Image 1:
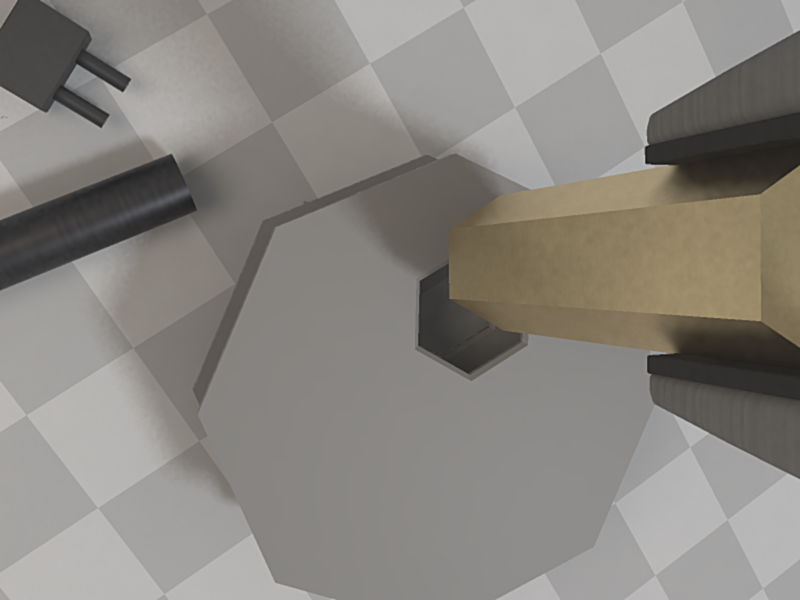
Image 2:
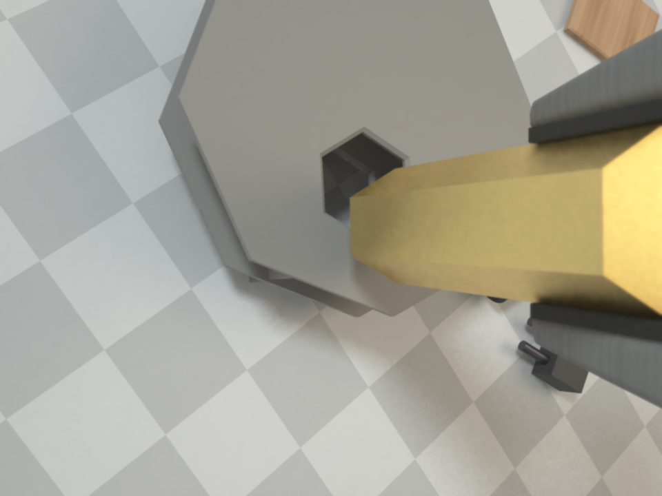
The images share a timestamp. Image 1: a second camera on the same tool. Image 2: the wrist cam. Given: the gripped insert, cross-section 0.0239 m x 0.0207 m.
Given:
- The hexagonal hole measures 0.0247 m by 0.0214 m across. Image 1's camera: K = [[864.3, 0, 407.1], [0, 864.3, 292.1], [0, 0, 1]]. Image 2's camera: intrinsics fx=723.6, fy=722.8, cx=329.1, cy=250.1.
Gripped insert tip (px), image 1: x=502, y=262
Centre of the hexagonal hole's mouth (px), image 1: x=473, y=312
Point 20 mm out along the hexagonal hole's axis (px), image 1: x=516, y=331
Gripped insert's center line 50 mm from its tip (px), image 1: x=692, y=259
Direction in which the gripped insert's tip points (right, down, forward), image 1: [-0.36, -0.02, 0.93]
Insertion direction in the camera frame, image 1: [-0.29, -0.14, 0.95]
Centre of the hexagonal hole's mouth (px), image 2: x=368, y=184
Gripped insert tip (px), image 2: x=395, y=226
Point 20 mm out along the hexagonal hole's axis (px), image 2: x=416, y=167
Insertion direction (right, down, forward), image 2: [-0.44, 0.09, 0.90]
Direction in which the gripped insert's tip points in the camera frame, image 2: [-0.36, -0.02, 0.93]
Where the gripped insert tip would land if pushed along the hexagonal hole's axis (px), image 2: x=368, y=232
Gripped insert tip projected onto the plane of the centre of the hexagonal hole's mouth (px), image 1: x=478, y=256
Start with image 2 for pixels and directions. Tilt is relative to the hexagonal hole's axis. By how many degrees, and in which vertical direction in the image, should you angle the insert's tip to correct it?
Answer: 5° down
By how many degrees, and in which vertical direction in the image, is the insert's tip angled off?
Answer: 5° up
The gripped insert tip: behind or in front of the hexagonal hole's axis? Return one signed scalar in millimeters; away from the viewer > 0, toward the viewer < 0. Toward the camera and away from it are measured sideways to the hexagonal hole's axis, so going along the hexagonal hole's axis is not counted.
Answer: -3.3
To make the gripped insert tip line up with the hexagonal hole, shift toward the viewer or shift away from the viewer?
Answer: Away
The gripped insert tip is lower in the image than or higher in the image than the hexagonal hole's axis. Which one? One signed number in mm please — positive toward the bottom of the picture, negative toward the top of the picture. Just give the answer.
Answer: 10.3
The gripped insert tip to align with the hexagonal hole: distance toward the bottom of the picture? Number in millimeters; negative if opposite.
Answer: -10.3
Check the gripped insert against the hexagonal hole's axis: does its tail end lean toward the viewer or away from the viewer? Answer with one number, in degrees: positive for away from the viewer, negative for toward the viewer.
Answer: -6
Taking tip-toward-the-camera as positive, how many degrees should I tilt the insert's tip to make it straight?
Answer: 6 degrees
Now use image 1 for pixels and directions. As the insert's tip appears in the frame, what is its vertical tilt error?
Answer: Tip tilted down
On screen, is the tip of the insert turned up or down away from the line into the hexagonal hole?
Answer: down
